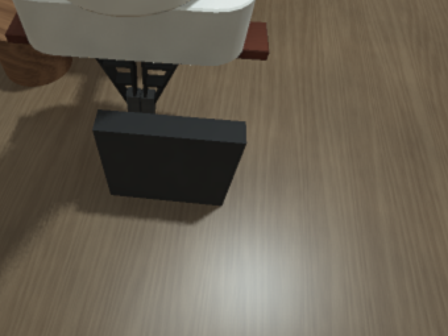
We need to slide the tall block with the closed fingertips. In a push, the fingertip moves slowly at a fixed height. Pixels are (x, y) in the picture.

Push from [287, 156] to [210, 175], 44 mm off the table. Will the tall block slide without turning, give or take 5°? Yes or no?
No
